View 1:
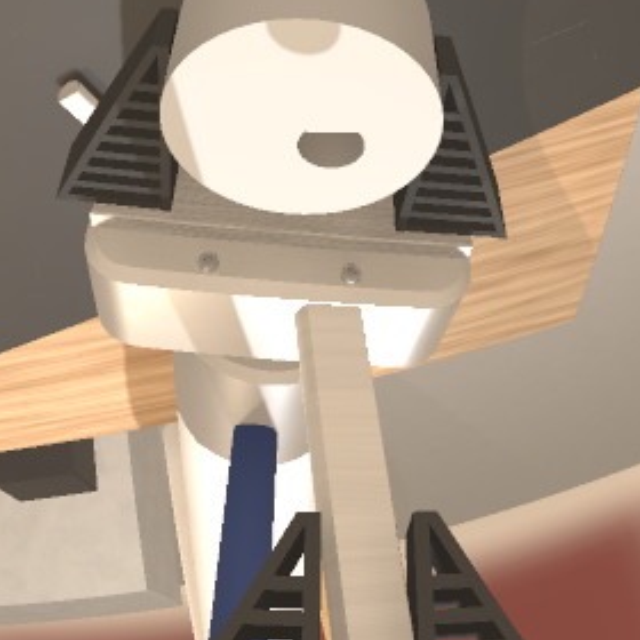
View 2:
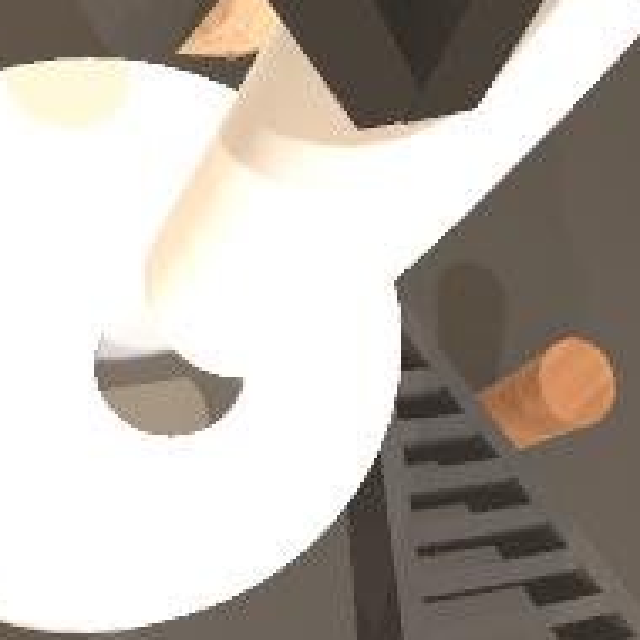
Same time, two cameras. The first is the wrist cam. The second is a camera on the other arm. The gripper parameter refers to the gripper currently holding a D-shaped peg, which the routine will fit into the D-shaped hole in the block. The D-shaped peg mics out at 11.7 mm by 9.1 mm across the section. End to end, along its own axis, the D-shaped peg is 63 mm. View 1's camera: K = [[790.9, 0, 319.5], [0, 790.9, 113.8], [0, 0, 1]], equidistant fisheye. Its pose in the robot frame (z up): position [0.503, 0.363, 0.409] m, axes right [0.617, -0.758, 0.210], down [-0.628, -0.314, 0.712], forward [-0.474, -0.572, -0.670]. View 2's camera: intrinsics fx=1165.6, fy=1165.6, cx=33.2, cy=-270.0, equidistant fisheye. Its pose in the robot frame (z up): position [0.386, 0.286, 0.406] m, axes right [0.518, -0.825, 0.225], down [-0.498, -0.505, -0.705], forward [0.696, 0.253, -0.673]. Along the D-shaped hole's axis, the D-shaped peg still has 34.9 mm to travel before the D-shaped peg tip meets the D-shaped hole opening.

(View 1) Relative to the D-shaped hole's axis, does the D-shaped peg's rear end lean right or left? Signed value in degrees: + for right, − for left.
7.0
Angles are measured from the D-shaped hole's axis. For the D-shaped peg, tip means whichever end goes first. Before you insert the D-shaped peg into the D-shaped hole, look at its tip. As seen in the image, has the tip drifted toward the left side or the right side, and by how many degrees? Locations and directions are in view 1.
The left side, 7.0 degrees
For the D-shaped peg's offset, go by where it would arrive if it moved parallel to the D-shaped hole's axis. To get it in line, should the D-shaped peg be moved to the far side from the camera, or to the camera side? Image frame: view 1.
To the camera side, 4.1 mm.
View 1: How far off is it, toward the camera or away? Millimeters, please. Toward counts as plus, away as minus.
-4.1 mm
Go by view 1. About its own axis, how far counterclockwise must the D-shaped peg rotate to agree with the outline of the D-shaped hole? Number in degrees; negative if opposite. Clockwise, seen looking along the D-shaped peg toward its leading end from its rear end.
18.0
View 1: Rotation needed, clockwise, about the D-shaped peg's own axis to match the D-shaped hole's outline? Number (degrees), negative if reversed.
-18.0
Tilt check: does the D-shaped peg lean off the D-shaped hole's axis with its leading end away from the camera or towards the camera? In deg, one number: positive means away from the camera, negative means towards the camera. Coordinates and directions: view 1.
-0.1
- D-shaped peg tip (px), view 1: (327, 313)
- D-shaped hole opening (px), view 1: (331, 146)
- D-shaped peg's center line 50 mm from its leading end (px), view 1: (367, 601)
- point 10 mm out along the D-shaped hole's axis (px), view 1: (331, 186)
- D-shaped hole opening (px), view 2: (170, 364)
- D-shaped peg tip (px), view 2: (239, 286)
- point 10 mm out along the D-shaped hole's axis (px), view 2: (184, 333)
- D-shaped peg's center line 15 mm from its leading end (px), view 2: (325, 182)
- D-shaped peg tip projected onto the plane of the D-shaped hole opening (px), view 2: (174, 409)
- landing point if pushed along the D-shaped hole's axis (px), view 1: (329, 160)
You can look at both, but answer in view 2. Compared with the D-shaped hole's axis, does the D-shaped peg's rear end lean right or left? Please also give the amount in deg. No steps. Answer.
right, 7.0°
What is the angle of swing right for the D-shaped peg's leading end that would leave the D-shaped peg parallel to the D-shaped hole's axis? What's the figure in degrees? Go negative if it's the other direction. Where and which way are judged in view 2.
7.0
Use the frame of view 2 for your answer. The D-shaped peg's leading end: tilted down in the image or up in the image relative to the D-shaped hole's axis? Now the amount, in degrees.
down, 0.8°
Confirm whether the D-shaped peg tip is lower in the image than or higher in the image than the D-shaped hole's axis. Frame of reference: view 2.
lower
